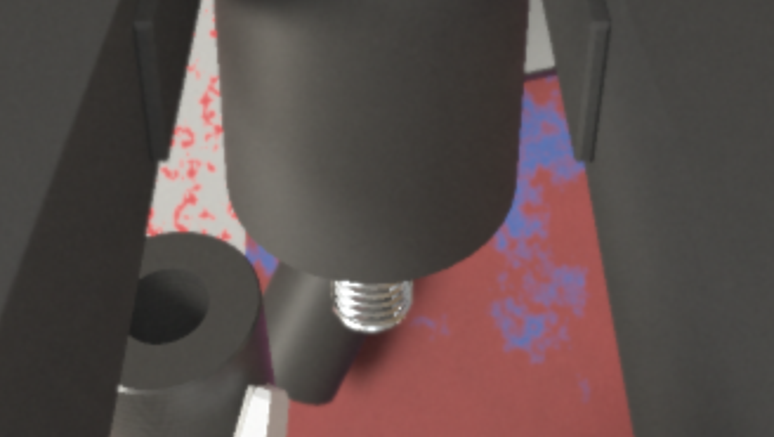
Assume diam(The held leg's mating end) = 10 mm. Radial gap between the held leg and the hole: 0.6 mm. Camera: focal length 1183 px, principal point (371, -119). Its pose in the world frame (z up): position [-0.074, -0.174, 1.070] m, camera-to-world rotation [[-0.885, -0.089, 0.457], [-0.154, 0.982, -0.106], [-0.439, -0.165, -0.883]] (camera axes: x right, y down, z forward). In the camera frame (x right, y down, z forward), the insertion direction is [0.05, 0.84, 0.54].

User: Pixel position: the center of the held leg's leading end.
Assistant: (371, 300)
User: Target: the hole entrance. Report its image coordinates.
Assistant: (164, 305)
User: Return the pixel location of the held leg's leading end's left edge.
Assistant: (333, 306)
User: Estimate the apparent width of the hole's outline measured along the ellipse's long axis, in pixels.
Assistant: 93
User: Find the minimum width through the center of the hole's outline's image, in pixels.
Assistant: 72
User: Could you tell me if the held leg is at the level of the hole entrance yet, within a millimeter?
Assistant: Yes
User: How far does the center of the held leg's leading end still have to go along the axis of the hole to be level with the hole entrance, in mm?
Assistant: 0.4 mm
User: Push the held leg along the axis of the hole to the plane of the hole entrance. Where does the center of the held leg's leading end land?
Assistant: (371, 302)
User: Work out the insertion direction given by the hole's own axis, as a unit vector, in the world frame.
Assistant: [0.13, 0.76, -0.64]
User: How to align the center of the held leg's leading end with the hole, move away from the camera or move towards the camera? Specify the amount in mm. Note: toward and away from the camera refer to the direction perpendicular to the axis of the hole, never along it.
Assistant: 5.4 mm away
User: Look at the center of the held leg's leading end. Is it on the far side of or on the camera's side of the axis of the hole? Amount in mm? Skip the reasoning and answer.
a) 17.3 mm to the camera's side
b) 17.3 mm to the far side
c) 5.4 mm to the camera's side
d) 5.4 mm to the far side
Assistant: c
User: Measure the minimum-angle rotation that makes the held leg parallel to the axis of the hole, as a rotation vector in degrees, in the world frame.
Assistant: [-3, 1, 1]
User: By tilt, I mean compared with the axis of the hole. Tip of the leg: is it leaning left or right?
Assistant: Left.
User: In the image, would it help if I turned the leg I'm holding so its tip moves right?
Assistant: Yes
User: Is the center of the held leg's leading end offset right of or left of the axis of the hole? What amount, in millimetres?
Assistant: 25.0 mm right
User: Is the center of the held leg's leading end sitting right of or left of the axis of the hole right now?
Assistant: Right
